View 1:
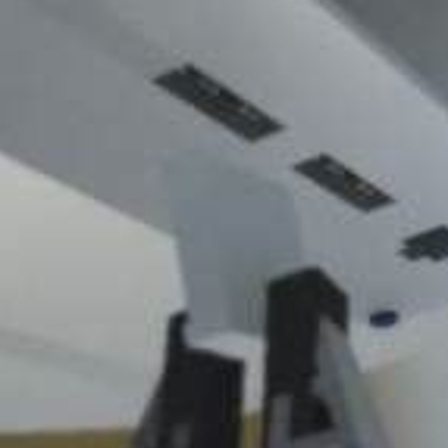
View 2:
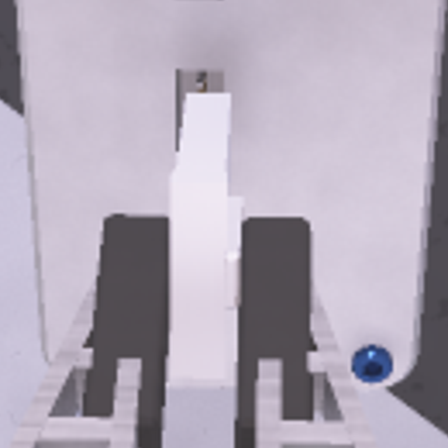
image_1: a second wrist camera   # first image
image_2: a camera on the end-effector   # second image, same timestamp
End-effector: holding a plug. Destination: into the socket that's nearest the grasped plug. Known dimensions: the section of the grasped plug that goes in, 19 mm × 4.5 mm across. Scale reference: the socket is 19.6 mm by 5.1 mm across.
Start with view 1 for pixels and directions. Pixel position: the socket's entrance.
[221, 105]
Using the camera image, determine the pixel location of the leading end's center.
[228, 175]
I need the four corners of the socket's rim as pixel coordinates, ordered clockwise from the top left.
[149, 80], [189, 62], [287, 128], [250, 143]
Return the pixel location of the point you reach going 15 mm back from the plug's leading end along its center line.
[254, 305]
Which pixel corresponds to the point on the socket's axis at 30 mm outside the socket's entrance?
[255, 363]
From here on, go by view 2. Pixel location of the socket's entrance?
[199, 147]
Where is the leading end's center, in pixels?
[208, 174]
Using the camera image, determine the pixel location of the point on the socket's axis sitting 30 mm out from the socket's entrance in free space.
[183, 339]
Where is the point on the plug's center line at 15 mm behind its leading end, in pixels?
[201, 254]
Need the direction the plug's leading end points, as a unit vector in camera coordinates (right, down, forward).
[0.00, -0.33, 0.94]
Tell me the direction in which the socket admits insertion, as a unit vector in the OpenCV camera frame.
[0.00, -0.44, 0.90]
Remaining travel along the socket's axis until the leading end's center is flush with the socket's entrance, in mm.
7.5 mm
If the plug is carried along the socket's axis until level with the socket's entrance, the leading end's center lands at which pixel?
[211, 133]
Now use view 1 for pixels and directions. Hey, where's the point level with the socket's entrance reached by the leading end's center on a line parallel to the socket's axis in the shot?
[221, 115]
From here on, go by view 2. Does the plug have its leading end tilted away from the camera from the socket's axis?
Yes
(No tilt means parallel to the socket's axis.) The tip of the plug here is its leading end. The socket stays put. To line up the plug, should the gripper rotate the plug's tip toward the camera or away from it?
Rotate the tip 7° toward the camera.
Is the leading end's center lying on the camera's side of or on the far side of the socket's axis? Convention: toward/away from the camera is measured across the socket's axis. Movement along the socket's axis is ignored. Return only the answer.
Camera's side
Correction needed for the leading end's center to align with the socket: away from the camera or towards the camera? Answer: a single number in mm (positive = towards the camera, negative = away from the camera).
-1.9
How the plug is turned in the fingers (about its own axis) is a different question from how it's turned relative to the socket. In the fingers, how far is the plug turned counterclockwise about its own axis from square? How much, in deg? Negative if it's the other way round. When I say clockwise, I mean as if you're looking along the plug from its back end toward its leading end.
0
